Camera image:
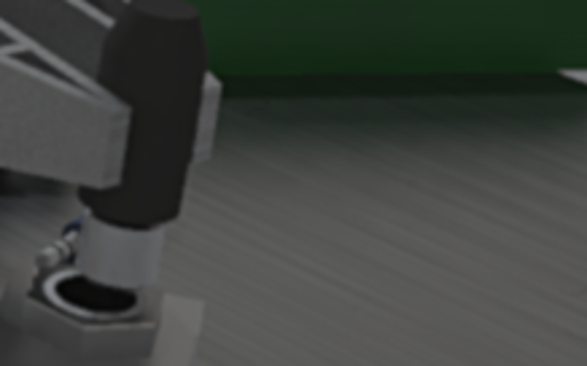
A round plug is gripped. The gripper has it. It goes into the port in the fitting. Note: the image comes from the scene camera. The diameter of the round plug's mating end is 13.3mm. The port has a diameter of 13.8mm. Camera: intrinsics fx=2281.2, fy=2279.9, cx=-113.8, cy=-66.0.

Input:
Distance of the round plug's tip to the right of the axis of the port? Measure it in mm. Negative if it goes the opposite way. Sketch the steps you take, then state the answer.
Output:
Leading end at (113, 280), port at (95, 294)
Gap along the axis ≈ 2.0 mm
Pushed straight in, it lands at (112, 291)
Its miss has a component of 15.8 px to the right
Scale that way ≈ 6.16 px/mm
Offset = 15.8 / 6.16 = 2.6 mm
So: 2.6

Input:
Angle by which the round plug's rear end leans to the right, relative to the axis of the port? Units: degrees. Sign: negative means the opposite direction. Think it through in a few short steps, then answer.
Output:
Leading end at (113, 280)
30 mm back along its center line: (144, 110)
If it were straight, that would be at (139, 111)
The difference has a component of 4.9 px to the right
At about 6.31 px/mm, that's 4.9 / 6.31 = 0.8 mm
Its rear end leans asin(0.8 / 30) = 2° that way, so its leading end points to the left
So: 2

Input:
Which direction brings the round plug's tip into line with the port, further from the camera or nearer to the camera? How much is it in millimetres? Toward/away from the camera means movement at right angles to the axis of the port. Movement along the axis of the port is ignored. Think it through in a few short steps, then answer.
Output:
Leading end at (113, 280), port at (95, 294)
Gap along the axis ≈ 2.0 mm
Pushed straight in, it lands at (112, 291)
Its miss has a component of 5.8 px further from the camera
Scale that way ≈ 2.73 px/mm
Offset = 5.8 / 2.73 = 2.1 mm
So: nearer, 2.1 mm

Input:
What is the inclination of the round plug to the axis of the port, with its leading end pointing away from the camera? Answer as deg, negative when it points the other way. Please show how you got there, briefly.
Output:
Leading end at (113, 280)
30 mm back along its center line: (144, 110)
If it were straight, that would be at (139, 111)
The difference has a component of 1.4 px further from the camera
At about 2.32 px/mm, that's 1.4 / 2.32 = 0.6 mm
Its rear end leans asin(0.6 / 30) = 1° that way, so its leading end points nearer to the camera
So: -1
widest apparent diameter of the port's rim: 85 px
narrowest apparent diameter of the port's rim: 38 px
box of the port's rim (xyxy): [53, 274, 137, 314]
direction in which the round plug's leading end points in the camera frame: [-0.14, 0.95, 0.29]
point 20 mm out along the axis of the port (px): (112, 182)
